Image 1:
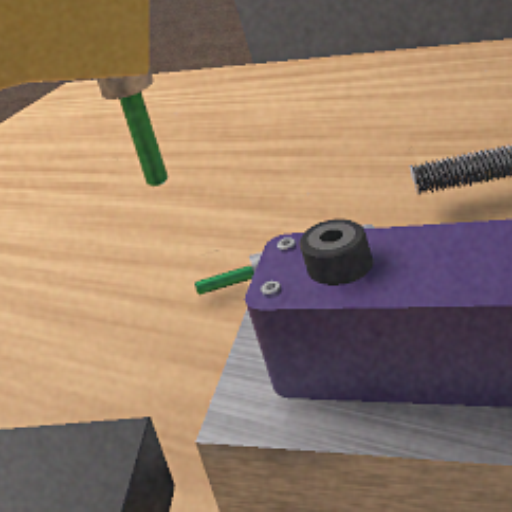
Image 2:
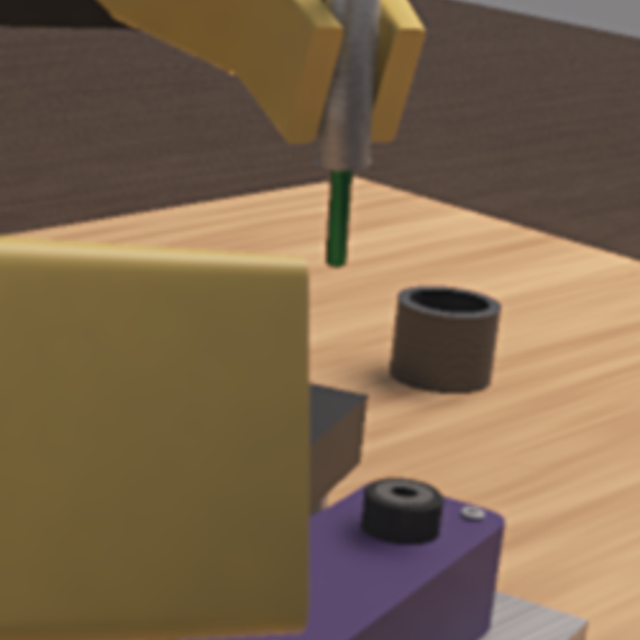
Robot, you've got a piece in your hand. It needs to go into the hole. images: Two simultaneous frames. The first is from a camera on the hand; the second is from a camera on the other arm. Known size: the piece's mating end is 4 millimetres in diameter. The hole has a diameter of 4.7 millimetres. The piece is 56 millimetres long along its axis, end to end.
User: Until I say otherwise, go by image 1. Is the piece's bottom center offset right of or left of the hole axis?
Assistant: left
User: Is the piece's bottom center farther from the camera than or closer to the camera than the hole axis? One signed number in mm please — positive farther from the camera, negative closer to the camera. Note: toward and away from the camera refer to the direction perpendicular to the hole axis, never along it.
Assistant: -17.3
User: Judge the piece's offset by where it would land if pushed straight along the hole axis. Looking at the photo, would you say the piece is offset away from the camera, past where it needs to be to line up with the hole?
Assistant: No
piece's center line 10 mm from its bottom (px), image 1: (141,130)
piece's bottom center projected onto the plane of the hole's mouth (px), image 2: (319,421)
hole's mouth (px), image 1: (331,236)
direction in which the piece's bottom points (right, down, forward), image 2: [-0.05, 0.93, 0.37]
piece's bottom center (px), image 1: (158,182)
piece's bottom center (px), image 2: (335,266)
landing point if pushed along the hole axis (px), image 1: (206,326)
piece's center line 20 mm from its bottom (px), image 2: (343,152)
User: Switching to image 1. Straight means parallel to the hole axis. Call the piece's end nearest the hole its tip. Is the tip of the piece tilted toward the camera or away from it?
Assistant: away
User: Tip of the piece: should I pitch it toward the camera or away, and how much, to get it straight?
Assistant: Toward, 2°
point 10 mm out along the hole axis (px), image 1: (318,191)
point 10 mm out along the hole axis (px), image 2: (411,435)
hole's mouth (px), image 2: (404,492)
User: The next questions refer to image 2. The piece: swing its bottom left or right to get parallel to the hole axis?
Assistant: left
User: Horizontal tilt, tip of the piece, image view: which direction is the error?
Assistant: Right
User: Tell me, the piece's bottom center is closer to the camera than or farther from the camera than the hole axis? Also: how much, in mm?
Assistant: 28.7 mm farther
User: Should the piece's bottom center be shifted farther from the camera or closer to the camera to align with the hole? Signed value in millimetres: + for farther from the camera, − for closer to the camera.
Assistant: -28.7
